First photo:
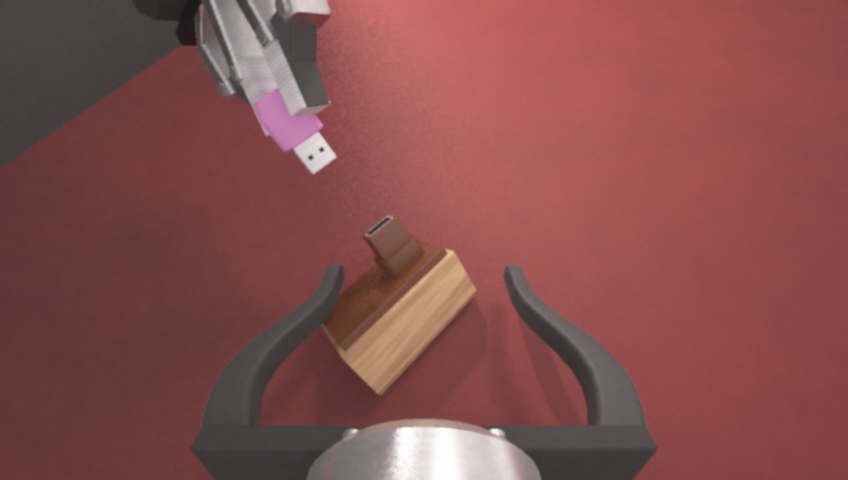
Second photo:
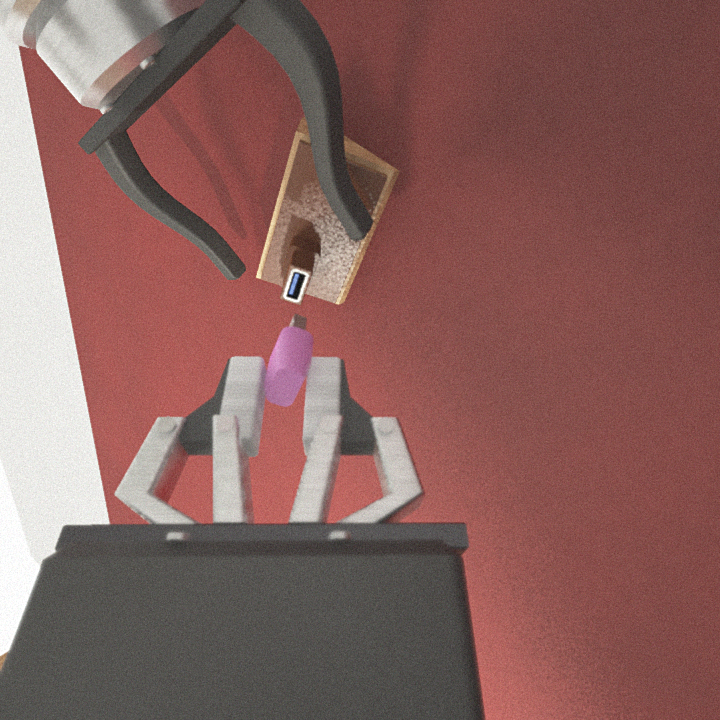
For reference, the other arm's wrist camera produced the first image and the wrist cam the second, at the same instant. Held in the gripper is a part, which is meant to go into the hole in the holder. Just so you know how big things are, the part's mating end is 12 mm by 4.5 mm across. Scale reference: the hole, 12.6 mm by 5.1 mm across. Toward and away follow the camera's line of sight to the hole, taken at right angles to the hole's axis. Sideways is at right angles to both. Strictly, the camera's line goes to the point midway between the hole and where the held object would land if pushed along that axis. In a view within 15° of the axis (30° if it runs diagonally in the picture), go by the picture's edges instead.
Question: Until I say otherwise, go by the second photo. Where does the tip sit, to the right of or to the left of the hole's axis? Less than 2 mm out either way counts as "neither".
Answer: Right

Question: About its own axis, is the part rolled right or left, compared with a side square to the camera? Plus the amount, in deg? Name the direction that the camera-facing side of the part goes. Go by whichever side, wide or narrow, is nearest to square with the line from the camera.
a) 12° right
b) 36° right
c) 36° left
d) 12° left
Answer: a

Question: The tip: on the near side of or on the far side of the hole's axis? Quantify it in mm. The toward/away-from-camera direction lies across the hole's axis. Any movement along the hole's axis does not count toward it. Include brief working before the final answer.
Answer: The second photo: tip at (295, 329), hole at (295, 286)
The first photo: tip at (324, 165), hole at (378, 225)
Let g be the gap along the axis, d the offset away from the second photo's camera, and s the offset to the right in the second photo
s ≈ 2.7 mm
In the second photo it looks 14.2 mm out along the axis: 0.51 g + 0.86 d - 0.01 s = 14.2
In the first photo it looks 32.7 mm out along the axis: 0.94 g + 0.13 d + 0.31 s = 32.7
Solving: g = 34.4 mm, d = -3.9 mm
Final answer: 3.9 mm to the near side

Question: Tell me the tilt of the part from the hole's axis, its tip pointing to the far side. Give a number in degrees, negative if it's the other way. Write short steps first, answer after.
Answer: Tip at (295, 329)
30 mm back along its center line: (285, 386)
If it were straight, that would be at (284, 389)
The difference has a component of 2.9 px to the near side
At about 2.56 px/mm, that's 2.9 / 2.56 = 1.1 mm
Its back end leans asin(1.1 / 30) = 2° that way, so its tip points to the far side
Final answer: 2

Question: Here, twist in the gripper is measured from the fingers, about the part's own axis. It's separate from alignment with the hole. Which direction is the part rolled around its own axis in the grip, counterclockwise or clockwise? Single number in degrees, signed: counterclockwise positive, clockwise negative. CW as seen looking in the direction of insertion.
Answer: -24

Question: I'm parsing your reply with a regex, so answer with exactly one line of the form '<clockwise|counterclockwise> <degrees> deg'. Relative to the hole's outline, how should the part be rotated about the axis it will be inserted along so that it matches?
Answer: counterclockwise 4 deg

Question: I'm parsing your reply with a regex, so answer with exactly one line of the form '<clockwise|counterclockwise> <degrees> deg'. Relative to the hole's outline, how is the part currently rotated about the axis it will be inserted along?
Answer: clockwise 4 deg
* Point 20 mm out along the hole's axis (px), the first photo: (353, 189)
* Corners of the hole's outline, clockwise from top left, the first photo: (366, 233), (386, 217), (391, 218), (370, 235)
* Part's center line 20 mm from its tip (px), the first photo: (290, 121)
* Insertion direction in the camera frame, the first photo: [0.48, 0.76, 0.44]
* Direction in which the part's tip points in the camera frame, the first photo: [0.50, 0.74, 0.45]
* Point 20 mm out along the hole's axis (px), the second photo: (290, 313)
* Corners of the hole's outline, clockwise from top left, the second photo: (294, 270), (306, 274), (297, 300), (285, 296)
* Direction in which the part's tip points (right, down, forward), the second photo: [-0.02, -0.60, 0.80]
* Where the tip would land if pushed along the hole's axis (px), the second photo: (304, 279)
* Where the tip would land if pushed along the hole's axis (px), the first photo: (370, 230)

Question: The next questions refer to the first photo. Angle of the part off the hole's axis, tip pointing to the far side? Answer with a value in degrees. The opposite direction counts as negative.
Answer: 1
